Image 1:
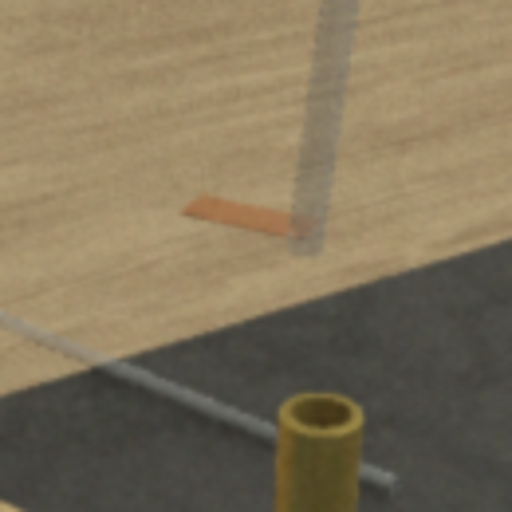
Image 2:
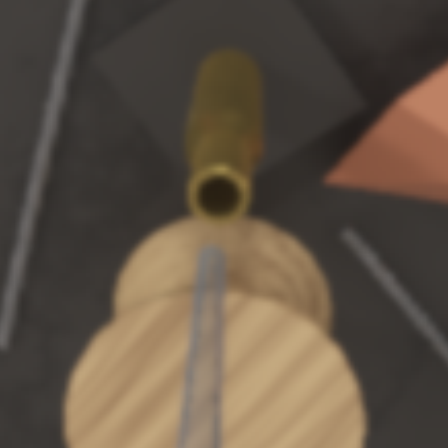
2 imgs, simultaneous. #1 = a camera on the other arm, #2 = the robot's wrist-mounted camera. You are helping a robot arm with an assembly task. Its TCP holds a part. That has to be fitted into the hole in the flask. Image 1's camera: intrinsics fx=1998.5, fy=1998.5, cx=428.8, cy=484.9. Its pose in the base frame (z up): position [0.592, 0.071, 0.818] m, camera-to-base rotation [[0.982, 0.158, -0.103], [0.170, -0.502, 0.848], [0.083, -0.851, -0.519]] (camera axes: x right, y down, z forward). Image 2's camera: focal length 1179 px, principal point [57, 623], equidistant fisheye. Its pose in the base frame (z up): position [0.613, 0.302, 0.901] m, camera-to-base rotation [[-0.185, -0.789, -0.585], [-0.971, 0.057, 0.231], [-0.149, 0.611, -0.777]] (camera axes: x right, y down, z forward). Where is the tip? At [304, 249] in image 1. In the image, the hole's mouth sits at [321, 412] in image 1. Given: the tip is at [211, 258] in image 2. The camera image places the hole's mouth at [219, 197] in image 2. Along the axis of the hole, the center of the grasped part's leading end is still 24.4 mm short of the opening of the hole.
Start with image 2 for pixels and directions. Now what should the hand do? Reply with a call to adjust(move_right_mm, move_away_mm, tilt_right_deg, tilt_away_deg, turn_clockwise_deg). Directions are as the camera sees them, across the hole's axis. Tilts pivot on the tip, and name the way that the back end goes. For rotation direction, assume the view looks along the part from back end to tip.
adjust(0.2, -4.2, -1, 5, 0)
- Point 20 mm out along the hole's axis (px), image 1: [329, 286]
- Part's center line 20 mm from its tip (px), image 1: [323, 116]
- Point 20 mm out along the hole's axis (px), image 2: [216, 228]
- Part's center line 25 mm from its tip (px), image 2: [209, 297]
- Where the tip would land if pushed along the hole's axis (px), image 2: [215, 216]
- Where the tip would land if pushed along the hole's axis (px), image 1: [295, 404]
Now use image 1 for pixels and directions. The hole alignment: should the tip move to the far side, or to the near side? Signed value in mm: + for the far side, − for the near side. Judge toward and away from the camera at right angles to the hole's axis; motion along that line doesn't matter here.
-2
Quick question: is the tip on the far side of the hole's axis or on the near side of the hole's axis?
Far side
